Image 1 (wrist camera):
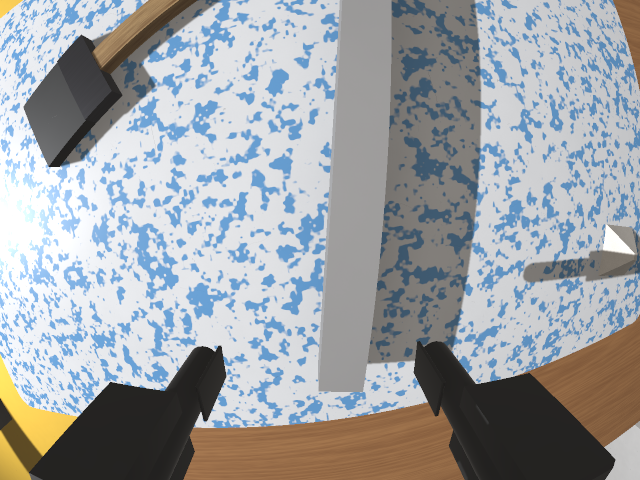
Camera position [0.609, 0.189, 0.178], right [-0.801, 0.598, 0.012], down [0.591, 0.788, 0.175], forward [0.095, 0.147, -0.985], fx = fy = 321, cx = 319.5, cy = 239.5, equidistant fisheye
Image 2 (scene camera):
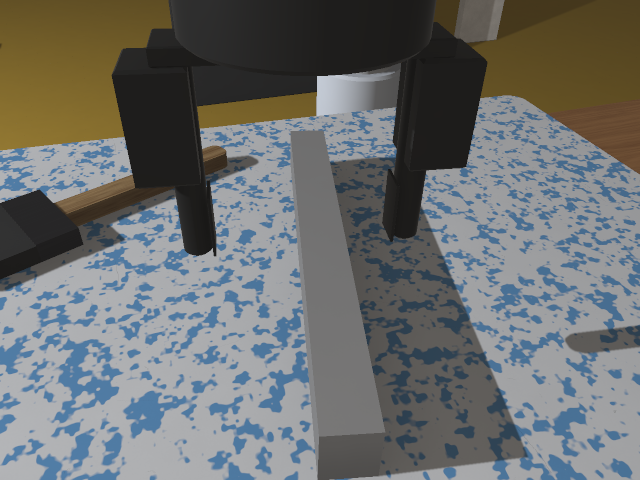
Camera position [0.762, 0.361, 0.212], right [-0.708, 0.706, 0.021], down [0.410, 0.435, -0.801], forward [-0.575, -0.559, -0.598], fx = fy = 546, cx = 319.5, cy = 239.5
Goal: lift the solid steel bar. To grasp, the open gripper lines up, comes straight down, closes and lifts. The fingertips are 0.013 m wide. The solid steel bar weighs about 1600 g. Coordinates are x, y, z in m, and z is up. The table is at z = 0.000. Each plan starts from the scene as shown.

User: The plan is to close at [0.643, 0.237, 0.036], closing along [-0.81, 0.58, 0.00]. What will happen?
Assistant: The fingers miss it, and close on air.

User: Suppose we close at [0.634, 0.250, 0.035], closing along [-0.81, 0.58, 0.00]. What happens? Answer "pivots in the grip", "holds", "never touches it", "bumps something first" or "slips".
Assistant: never touches it
